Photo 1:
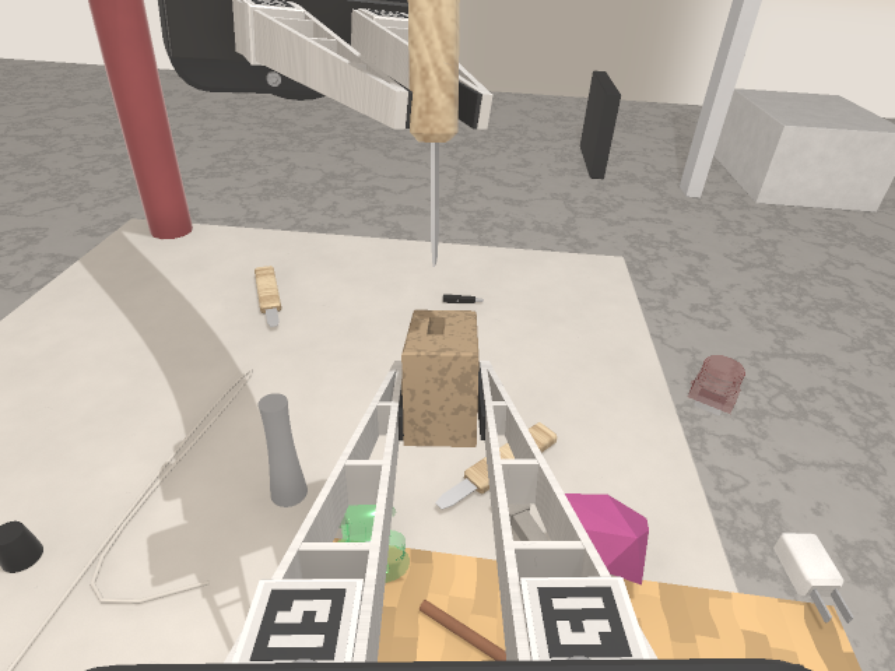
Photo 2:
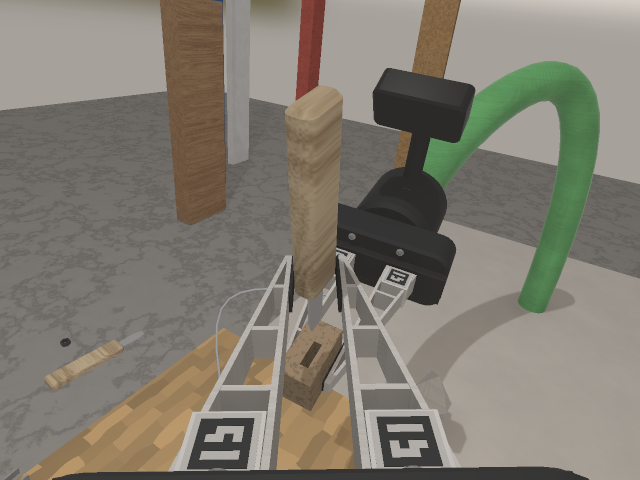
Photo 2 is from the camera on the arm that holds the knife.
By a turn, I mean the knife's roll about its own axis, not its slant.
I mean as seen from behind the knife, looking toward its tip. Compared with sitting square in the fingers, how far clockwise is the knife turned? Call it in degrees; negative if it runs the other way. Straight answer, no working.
31
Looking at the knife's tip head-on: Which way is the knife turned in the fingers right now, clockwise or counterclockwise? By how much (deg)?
counterclockwise, 31°
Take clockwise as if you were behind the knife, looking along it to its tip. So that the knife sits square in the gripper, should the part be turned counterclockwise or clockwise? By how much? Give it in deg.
counterclockwise, 31°
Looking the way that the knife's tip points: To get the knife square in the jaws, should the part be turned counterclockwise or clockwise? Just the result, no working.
counterclockwise
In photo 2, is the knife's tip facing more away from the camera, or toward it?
away
